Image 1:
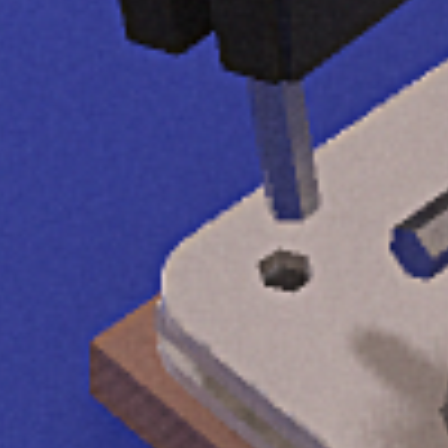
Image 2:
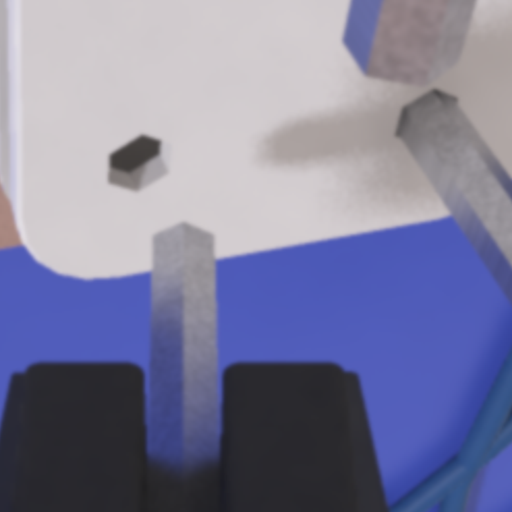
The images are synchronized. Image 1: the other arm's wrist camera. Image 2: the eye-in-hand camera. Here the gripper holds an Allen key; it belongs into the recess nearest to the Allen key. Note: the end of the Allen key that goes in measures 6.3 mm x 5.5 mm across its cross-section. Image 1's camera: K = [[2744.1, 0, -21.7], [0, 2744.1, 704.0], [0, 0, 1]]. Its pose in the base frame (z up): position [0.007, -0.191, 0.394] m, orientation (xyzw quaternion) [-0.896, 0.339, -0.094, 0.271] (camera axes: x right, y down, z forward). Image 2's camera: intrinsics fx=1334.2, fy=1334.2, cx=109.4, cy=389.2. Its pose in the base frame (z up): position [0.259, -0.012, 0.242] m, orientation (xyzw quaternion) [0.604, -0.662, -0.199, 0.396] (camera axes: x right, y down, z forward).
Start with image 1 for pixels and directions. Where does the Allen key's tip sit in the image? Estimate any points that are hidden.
(294, 210)
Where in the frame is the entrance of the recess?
(285, 270)
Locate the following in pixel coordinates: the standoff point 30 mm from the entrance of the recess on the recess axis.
(307, 83)
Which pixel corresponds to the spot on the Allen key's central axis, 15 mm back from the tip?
(276, 96)
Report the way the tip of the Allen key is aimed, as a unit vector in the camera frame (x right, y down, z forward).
[0.21, 0.73, 0.65]
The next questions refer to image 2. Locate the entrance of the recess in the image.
(139, 163)
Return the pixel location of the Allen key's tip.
(183, 244)
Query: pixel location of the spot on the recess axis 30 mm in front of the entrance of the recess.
(250, 401)
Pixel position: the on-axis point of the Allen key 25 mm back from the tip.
(183, 465)
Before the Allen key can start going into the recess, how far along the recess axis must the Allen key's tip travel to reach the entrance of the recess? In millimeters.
11.0 mm
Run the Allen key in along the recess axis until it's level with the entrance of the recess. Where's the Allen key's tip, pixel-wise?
(146, 166)
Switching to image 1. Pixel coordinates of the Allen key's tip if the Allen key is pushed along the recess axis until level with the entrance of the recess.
(287, 275)
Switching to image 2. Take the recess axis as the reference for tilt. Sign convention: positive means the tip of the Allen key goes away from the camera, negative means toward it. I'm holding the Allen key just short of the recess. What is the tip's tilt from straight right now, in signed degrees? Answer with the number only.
8.3
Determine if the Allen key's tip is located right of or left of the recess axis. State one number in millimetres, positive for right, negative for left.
+0.5
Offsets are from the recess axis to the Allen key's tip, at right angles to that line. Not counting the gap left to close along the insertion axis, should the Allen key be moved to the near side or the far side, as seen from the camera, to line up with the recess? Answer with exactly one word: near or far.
near
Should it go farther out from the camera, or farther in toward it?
Farther in toward the camera, 0.7 mm.
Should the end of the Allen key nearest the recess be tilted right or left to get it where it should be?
left
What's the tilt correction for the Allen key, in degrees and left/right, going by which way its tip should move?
16.8° left
